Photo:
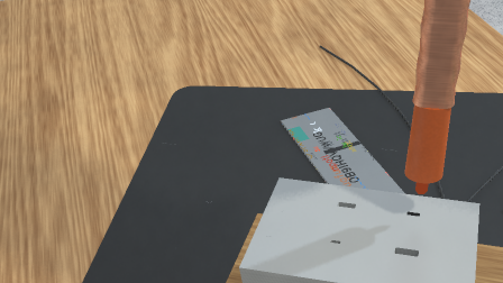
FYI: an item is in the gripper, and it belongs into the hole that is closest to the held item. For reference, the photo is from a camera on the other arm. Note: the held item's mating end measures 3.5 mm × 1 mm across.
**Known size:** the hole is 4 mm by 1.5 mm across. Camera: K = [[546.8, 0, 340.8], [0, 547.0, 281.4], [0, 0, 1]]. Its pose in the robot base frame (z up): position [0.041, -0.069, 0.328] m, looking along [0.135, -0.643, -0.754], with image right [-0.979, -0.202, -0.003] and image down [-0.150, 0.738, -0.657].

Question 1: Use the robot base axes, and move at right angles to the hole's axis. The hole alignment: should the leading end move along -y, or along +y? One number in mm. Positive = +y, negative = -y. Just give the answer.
0.4
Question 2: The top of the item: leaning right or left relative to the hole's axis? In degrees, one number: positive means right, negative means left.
0
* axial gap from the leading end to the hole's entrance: 8.0 mm
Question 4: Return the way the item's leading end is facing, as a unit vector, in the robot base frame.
[0.00, 0.00, -1.00]
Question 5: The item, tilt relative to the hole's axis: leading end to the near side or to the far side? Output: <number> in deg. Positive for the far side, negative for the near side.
0
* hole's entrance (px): (413, 214)
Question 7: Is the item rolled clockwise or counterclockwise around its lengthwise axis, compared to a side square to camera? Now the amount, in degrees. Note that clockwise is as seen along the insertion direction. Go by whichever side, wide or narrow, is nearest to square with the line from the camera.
Hard to tell from this view: probably between 1° clockwise and 33° counterclockwise. A closer look or another angle would help.
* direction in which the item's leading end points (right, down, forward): [0.00, 0.66, 0.75]
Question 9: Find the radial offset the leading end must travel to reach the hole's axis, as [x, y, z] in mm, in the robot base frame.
[1.4, 0.4, 0.0]
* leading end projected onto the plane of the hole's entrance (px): (418, 213)
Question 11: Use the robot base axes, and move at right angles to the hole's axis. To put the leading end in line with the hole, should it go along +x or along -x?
+x
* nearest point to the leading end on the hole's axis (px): (416, 193)
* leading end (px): (420, 193)
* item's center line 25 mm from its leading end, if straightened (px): (431, 119)
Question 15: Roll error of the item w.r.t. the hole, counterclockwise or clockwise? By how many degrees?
Unclear from this view: probably between 7° clockwise and 28° counterclockwise. I'd look again from closer, or from another side.
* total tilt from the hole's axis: 0°
